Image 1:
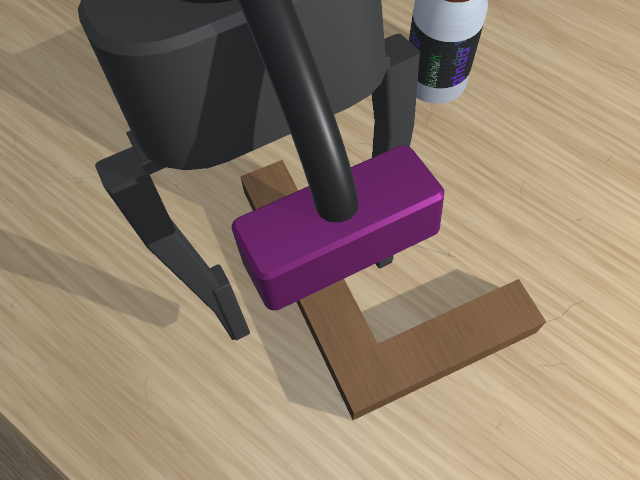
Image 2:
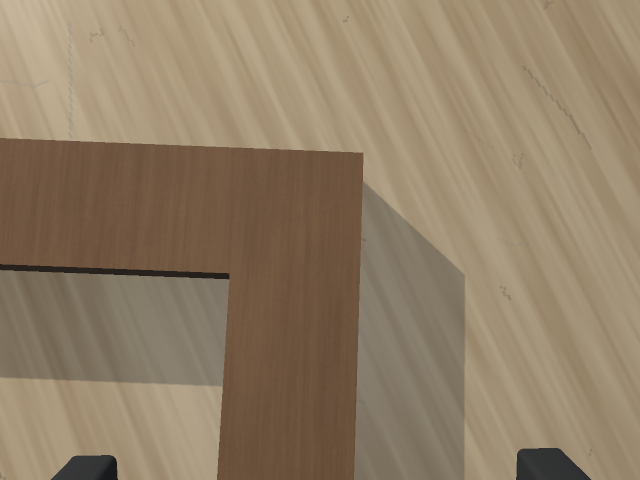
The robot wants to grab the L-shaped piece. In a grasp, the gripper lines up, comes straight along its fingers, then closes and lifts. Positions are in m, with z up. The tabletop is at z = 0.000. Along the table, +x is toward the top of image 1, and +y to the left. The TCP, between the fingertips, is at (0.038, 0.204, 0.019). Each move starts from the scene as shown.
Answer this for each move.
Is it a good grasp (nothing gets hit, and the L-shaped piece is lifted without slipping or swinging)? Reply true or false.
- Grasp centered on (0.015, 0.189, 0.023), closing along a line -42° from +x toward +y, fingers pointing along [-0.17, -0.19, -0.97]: false
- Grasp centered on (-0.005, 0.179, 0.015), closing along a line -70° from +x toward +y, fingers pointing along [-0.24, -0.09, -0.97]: false
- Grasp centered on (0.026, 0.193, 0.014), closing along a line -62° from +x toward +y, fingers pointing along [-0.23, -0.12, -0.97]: true
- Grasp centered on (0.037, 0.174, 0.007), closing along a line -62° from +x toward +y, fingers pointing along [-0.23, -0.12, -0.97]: true
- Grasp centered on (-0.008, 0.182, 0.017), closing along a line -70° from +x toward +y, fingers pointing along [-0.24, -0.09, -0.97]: false
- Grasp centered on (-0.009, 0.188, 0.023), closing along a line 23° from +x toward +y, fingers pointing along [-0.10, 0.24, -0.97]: false
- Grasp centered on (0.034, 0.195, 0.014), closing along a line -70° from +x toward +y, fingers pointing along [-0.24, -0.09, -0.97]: true
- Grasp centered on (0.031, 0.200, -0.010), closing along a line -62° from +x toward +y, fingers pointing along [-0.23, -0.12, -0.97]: false
